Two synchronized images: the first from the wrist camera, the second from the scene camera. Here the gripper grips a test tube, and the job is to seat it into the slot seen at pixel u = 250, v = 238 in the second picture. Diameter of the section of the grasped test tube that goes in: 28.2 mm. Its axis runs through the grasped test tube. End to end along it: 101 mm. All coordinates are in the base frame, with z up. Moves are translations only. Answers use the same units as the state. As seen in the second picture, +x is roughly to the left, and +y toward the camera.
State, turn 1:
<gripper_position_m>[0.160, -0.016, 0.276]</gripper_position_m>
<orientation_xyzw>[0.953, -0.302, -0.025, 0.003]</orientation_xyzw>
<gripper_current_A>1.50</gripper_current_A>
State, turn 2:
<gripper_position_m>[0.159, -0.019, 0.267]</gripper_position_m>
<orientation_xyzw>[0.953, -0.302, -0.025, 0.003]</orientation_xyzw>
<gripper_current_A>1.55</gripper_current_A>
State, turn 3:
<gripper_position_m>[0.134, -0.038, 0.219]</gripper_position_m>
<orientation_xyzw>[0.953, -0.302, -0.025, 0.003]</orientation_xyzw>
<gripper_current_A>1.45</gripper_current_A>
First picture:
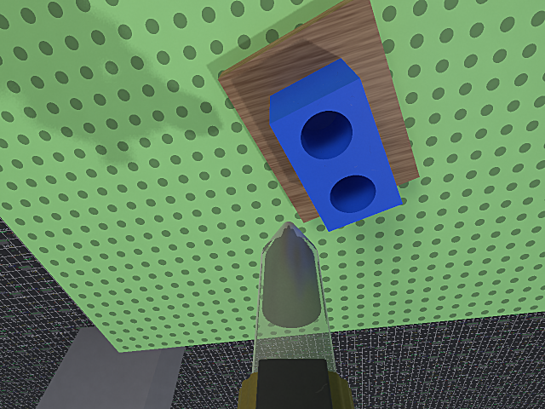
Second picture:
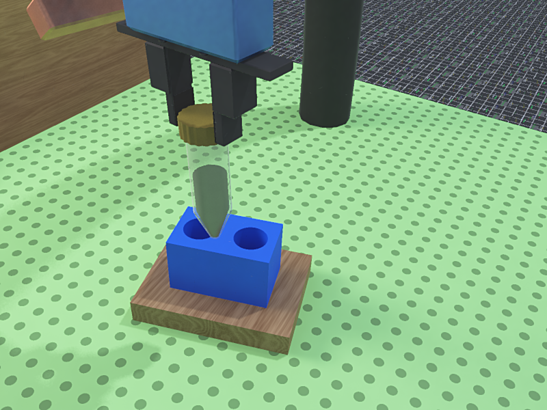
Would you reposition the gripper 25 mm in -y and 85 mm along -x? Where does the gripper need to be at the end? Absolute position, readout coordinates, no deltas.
[0.049, -0.063, 0.219]
